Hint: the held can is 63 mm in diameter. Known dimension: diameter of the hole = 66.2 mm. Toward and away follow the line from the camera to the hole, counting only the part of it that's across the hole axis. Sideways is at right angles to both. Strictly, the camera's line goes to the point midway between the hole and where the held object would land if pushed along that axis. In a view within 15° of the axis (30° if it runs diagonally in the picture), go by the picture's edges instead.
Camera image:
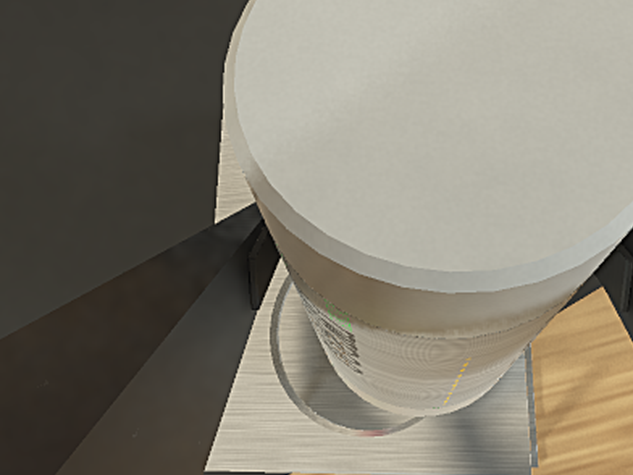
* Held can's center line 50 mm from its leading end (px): (425, 265)
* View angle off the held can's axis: 15°
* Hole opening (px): (366, 327)
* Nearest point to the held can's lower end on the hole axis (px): (358, 324)
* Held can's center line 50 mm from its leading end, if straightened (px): (377, 286)
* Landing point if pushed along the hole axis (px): (424, 318)

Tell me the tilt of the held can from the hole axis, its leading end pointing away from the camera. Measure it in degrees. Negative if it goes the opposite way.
9

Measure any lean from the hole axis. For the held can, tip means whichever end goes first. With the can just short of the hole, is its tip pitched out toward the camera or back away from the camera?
Back away from the camera
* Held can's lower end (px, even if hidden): (418, 315)
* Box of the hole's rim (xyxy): [275, 233, 463, 429]
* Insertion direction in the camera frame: [0.26, 0.28, 0.93]
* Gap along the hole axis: 8.8 mm

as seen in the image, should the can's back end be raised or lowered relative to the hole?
it should be lowered.
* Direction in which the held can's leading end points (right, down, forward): [0.02, 0.39, 0.92]

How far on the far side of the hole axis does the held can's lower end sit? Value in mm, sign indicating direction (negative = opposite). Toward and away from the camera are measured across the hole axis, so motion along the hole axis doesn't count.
-16.2

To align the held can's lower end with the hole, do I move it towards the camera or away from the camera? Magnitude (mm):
Away, 16.2 mm
